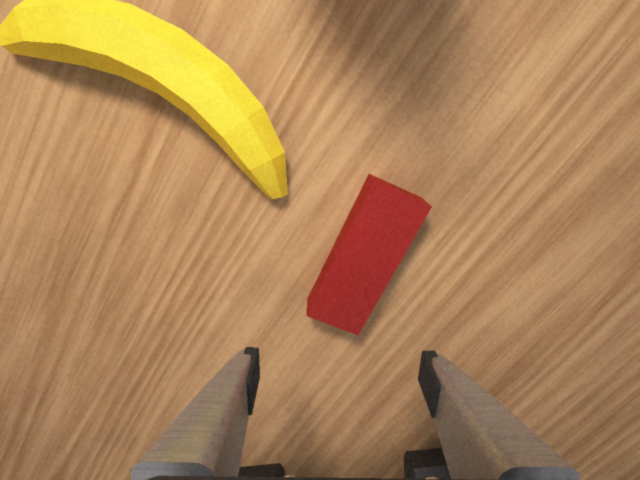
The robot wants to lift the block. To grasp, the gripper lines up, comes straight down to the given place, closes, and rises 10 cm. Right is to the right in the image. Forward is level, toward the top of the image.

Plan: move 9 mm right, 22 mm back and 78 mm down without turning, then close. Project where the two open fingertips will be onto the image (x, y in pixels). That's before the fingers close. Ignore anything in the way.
(292, 309) and (398, 311)

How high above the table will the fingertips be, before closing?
10 mm

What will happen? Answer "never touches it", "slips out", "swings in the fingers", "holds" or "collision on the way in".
holds

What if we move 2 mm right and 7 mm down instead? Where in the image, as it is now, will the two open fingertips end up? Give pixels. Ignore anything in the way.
(267, 351) and (420, 353)

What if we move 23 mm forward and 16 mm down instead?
(262, 297) and (414, 301)

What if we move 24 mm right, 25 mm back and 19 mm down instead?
(314, 376) and (450, 378)

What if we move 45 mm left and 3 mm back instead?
(157, 369) and (316, 371)
